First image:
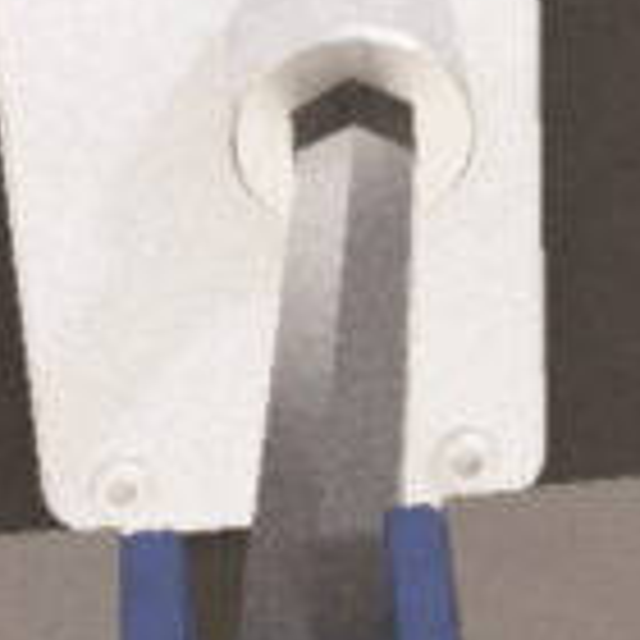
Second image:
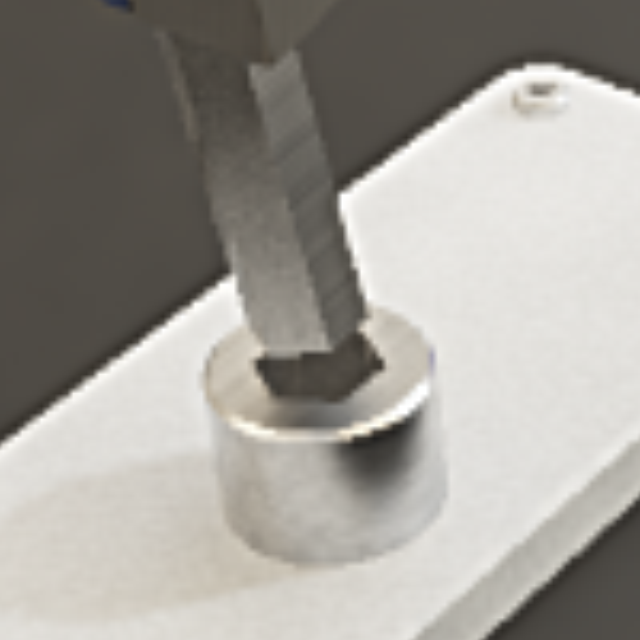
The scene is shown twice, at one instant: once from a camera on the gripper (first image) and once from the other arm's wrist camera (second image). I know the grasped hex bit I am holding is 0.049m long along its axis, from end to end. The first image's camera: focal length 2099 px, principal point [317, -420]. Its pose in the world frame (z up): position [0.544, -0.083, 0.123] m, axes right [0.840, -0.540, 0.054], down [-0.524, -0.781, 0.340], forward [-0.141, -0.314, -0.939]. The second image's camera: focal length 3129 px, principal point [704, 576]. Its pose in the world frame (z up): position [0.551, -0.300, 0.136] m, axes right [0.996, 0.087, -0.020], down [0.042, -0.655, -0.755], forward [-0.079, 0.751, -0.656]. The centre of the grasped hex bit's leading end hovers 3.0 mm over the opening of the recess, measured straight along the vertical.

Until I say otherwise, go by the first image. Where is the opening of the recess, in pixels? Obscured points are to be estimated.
[353, 139]
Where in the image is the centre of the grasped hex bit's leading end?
[358, 175]
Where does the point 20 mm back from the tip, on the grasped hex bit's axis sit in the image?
[336, 447]
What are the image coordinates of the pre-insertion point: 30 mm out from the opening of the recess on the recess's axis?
[401, 532]
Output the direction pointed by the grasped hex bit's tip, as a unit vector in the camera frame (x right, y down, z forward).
[0.07, -0.40, 0.91]
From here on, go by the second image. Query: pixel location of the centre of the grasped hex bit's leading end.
[310, 327]
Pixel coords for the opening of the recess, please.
[318, 364]
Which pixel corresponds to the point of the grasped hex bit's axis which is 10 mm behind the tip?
[270, 190]
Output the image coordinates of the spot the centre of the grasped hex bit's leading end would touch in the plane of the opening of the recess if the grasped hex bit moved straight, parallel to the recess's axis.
[315, 367]
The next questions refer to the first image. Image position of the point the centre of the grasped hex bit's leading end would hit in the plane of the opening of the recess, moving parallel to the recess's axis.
[354, 143]
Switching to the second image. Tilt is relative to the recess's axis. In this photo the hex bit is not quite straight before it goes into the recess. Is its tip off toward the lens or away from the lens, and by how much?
Toward the lens, 3°
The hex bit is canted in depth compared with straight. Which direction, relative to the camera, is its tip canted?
Toward the camera
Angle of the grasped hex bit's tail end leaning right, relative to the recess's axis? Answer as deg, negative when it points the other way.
-8
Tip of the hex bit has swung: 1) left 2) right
2
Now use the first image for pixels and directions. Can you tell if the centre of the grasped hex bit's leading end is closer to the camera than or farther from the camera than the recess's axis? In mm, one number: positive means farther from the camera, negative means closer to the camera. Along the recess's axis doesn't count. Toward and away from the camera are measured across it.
+0.3
